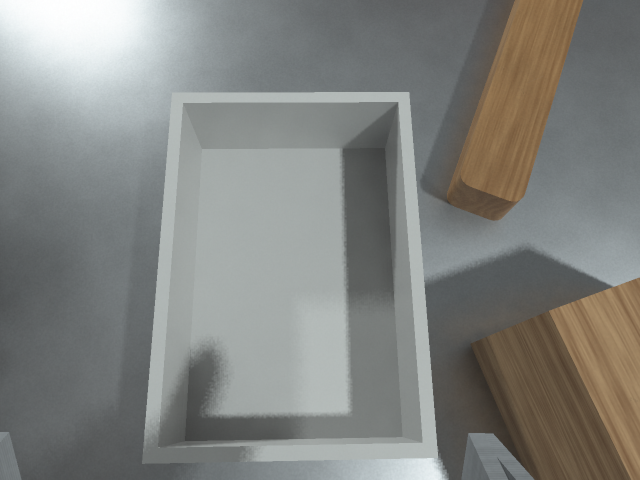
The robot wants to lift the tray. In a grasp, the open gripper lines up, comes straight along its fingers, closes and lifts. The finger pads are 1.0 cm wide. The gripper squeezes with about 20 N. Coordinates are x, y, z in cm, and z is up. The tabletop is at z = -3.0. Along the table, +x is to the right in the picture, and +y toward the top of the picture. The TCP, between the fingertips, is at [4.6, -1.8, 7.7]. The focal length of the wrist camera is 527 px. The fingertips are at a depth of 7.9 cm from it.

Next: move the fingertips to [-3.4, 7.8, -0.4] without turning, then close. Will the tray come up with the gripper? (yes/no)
no
